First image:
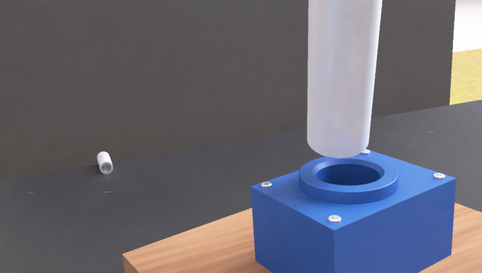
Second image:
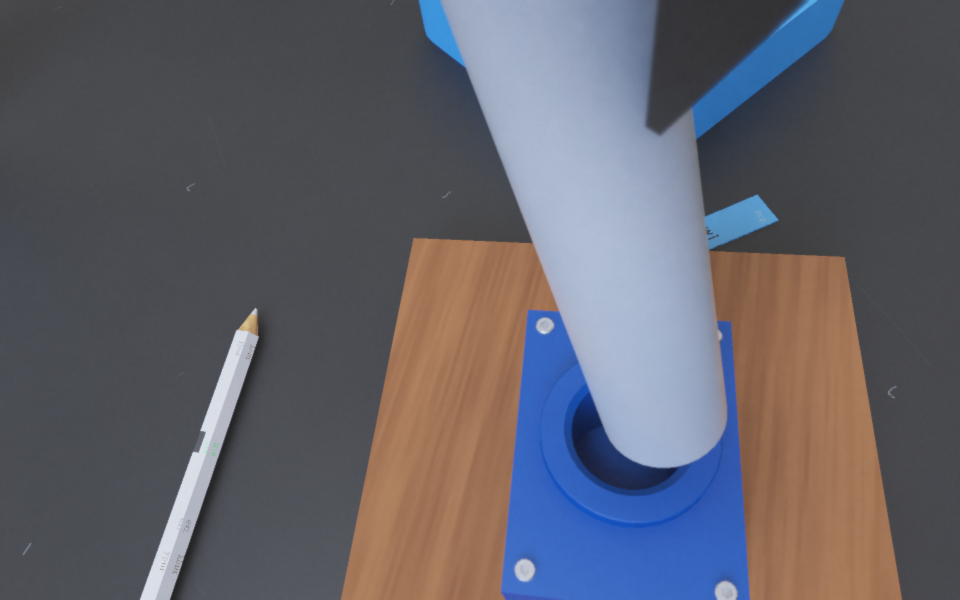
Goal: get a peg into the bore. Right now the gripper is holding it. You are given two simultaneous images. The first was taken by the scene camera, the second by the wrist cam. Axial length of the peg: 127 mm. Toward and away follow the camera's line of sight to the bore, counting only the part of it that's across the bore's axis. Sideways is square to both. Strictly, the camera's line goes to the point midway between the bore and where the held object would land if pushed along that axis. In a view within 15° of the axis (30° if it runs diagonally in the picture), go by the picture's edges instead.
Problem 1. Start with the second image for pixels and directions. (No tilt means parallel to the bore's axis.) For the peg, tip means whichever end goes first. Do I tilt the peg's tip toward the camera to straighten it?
No.

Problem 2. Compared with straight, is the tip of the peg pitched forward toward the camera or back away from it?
The tip is pitched forward toward the camera.

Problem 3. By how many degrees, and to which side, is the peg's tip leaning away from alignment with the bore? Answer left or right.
17 degrees, right

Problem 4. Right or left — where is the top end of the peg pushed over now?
It is pushed over to the left.

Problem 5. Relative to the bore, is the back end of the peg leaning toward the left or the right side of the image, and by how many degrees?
Toward the left side, 17 degrees

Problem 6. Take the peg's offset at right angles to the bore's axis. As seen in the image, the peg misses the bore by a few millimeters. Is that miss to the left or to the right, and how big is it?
To the right, 6.7 mm

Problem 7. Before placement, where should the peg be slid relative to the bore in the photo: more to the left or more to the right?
It should be slid more to the left.
